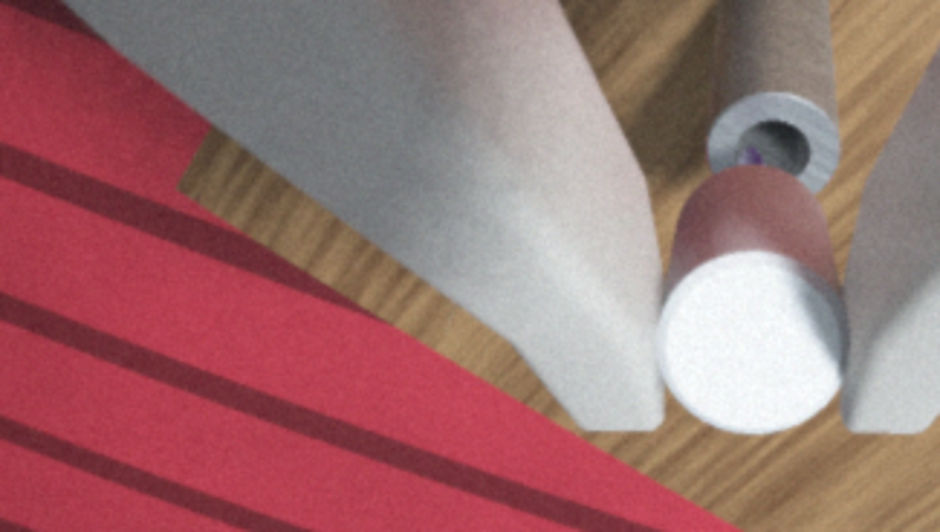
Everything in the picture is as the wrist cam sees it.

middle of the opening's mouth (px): (772, 152)
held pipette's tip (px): (750, 152)
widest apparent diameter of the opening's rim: 75 px
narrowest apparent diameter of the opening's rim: 64 px
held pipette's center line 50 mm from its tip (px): (751, 249)
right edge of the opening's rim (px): (810, 153)
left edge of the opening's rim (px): (735, 152)
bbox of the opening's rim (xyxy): [735, 120, 810, 184]
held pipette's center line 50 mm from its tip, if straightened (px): (744, 368)
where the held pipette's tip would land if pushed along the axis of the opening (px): (750, 143)
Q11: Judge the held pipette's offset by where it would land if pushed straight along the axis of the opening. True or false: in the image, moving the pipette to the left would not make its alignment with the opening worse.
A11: False
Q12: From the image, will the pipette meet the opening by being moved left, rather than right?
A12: No
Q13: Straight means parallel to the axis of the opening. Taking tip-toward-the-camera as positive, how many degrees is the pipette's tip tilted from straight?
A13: -18 degrees
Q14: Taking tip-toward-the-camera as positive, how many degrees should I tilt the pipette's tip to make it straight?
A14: 18 degrees
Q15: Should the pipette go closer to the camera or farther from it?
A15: Farther
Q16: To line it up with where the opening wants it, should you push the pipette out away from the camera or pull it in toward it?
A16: Push out
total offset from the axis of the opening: 4 mm
